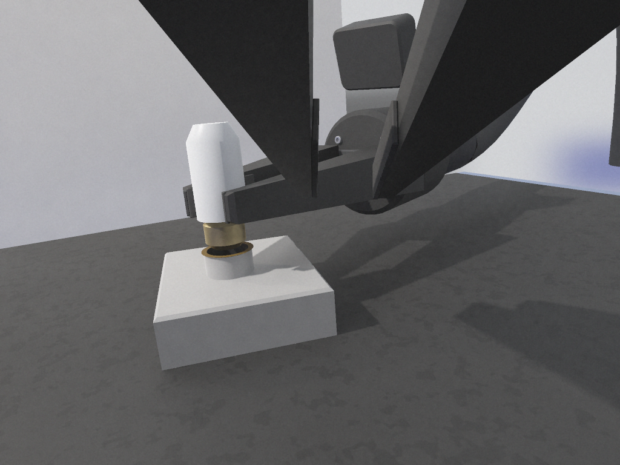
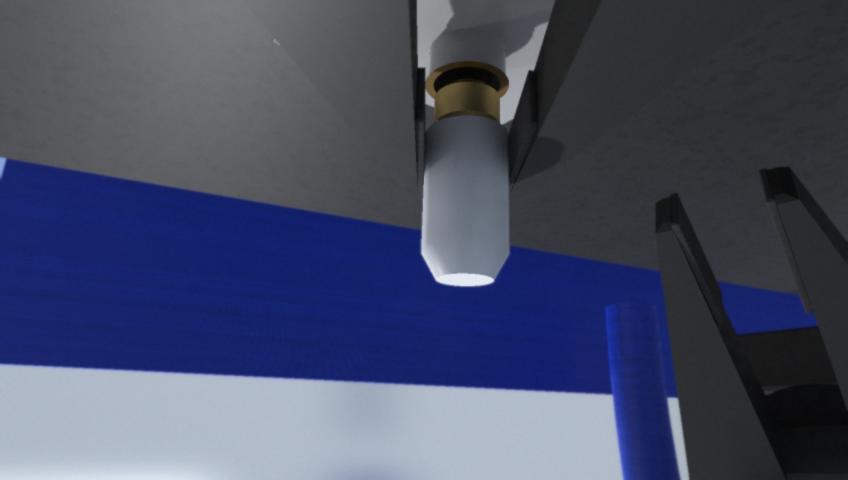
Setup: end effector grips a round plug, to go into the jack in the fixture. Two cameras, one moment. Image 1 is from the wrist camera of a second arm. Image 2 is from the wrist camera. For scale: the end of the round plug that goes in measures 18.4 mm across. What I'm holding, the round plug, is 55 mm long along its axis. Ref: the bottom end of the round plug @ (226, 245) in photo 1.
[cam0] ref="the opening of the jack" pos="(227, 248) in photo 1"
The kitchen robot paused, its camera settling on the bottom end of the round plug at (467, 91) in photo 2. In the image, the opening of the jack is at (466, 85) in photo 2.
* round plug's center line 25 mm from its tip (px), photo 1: (219, 192)
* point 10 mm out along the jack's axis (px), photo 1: (224, 228)
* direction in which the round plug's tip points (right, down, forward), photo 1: [0.07, 0.96, 0.28]
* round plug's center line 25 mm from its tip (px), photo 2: (466, 172)
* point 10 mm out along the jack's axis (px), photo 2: (466, 117)
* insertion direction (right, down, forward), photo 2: [0.04, -0.96, 0.29]
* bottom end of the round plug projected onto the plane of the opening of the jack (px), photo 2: (467, 86)
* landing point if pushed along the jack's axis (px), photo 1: (227, 249)
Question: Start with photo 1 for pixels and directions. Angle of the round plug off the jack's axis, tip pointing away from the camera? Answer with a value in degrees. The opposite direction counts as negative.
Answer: 0
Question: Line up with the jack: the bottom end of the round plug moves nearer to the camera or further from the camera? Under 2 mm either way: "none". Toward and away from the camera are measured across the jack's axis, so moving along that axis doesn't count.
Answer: none
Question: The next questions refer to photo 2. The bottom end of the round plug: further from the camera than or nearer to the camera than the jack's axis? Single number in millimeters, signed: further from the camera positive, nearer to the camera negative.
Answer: 0
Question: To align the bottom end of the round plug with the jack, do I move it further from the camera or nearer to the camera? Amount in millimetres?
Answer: 0 mm
